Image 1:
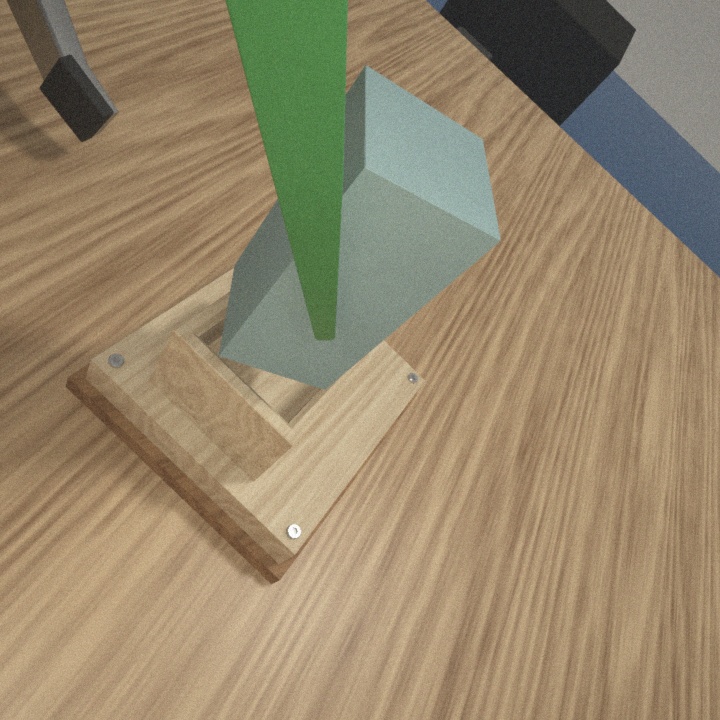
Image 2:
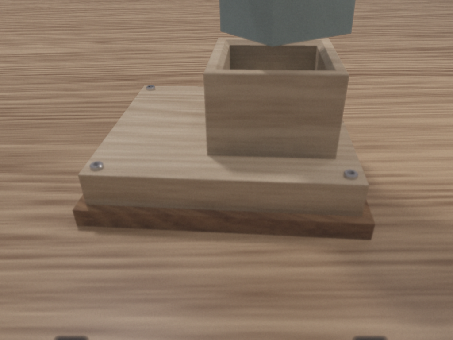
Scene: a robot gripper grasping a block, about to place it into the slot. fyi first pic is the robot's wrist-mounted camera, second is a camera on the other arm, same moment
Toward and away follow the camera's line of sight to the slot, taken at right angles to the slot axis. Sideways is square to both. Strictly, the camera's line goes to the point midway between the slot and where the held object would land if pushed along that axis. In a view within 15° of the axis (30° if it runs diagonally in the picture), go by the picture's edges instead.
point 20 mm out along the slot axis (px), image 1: (307, 313)
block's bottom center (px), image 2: (282, 32)
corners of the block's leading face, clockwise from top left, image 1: (234, 265), (329, 302), (325, 390), (218, 356)
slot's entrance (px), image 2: (273, 53)
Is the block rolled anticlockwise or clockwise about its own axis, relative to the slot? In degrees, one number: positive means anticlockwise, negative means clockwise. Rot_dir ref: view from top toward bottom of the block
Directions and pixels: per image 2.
34
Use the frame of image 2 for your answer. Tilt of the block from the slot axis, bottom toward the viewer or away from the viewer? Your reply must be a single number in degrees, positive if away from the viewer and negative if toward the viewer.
-3
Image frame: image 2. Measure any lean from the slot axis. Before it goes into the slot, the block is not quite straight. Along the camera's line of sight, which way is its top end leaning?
Away from the camera
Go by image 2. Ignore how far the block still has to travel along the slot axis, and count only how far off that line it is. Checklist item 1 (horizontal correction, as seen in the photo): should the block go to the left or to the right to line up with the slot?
Left
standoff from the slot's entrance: 9.1 mm
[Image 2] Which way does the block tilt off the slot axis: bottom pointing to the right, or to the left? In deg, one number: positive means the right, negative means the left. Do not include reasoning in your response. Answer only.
1
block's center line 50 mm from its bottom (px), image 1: (362, 231)
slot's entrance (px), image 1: (282, 345)
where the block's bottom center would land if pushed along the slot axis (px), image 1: (268, 341)
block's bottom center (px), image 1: (279, 327)
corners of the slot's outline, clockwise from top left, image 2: (229, 40), (317, 41), (329, 68), (221, 67)
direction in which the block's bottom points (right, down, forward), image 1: [-0.54, 0.46, 0.71]
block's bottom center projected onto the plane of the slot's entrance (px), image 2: (281, 56)
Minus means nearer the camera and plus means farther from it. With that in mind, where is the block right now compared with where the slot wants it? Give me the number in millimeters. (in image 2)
-4.0 mm
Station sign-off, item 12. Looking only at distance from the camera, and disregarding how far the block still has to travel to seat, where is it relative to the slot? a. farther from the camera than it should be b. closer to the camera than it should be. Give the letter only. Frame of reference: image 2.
b
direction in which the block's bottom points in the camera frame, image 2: [0.04, 0.87, 0.50]
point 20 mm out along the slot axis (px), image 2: (276, 0)
